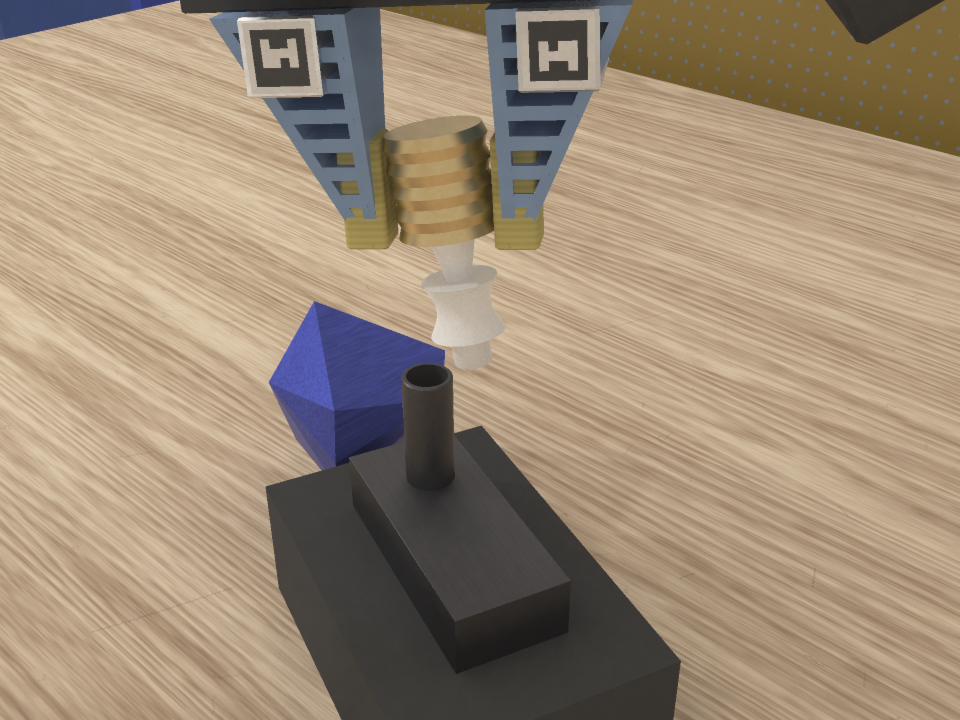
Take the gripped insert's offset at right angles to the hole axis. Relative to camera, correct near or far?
Far
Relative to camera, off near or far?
Near
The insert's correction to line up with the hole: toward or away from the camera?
Away
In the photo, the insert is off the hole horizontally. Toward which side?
The right side
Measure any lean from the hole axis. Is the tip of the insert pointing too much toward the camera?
Yes
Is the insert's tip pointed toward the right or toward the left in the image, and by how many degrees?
Toward the right, 9°
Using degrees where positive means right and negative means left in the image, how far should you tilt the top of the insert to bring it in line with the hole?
9°
